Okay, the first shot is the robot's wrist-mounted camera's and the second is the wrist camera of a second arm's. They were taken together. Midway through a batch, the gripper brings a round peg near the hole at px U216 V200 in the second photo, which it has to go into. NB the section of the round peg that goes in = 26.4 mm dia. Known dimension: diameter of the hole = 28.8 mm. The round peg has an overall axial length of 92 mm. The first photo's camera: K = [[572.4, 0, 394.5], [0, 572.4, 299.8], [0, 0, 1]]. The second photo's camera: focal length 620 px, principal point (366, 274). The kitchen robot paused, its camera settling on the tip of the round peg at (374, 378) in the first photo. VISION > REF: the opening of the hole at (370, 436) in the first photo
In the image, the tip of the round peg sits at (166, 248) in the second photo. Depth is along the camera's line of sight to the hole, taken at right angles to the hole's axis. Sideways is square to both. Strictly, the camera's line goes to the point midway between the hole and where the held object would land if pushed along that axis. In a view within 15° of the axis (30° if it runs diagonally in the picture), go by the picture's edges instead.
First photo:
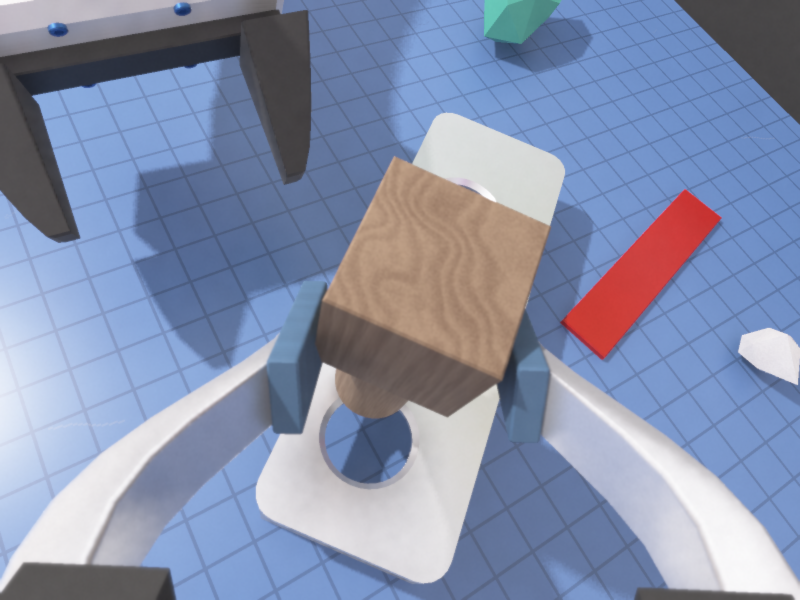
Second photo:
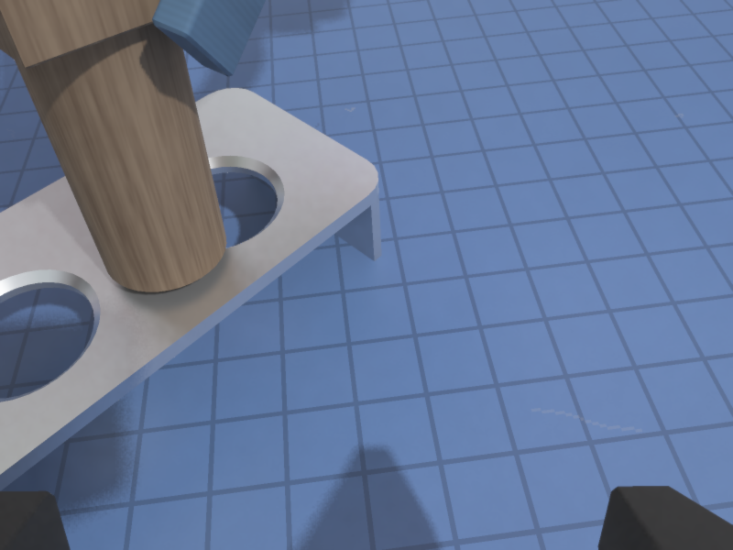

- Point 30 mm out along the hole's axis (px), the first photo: (385, 409)
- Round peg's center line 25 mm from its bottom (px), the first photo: (386, 358)
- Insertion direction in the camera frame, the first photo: [-0.18, 0.46, 0.87]
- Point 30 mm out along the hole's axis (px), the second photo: (181, 93)
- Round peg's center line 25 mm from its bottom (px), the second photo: (135, 153)
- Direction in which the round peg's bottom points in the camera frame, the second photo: [0.01, 0.70, 0.72]
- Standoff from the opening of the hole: 2 mm
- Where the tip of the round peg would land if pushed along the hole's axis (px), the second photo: (169, 254)
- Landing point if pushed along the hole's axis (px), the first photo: (373, 381)

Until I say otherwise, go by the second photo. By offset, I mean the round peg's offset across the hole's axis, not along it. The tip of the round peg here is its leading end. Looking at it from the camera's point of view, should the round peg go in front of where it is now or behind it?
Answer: behind

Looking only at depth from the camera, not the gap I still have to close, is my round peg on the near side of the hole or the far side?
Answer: It's on the near side.

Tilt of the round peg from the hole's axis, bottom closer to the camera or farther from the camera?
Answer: Closer

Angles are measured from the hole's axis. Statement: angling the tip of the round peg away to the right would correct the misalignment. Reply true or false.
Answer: true

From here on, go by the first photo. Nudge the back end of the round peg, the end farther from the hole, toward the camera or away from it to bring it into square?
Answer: Away from it
